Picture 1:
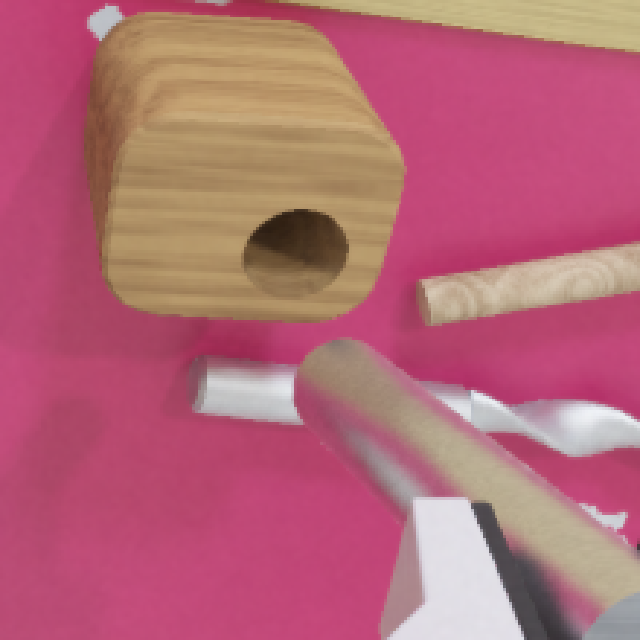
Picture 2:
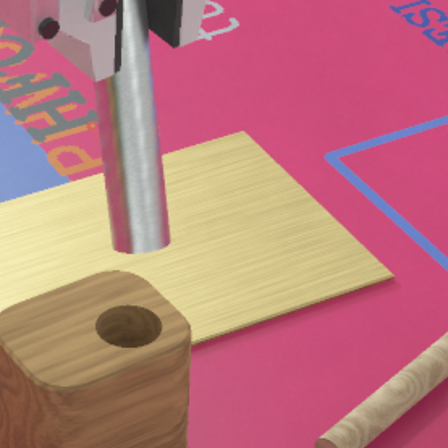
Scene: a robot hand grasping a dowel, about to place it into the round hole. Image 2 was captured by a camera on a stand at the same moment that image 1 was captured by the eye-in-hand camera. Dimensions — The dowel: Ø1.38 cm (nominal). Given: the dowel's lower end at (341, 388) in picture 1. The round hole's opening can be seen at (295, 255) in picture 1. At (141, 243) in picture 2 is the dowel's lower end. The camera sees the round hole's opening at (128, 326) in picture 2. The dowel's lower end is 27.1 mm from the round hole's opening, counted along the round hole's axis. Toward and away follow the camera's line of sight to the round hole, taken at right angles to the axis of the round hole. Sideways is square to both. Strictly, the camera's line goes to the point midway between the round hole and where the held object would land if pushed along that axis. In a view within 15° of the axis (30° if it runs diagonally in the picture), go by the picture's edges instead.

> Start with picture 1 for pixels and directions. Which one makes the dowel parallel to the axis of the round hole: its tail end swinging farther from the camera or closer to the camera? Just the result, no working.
farther
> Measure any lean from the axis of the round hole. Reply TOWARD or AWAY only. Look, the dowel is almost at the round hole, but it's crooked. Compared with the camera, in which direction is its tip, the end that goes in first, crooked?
AWAY
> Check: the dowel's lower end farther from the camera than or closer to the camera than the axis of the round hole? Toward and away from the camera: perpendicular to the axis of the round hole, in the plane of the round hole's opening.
farther
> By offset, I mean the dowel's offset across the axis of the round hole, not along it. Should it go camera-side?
Yes.
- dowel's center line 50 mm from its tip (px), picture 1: (549, 575)
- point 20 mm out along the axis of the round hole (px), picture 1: (328, 334)
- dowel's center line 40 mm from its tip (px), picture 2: (123, 76)
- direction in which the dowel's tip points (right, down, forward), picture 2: [0.12, 0.95, 0.29]
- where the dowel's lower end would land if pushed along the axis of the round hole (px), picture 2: (139, 333)
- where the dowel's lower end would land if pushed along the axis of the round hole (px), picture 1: (295, 275)
